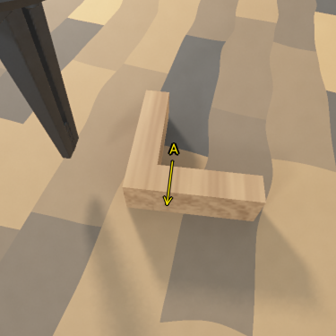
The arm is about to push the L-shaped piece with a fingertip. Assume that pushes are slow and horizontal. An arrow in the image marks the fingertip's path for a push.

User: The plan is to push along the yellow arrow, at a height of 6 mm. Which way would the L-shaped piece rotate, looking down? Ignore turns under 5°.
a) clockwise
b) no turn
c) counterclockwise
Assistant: b
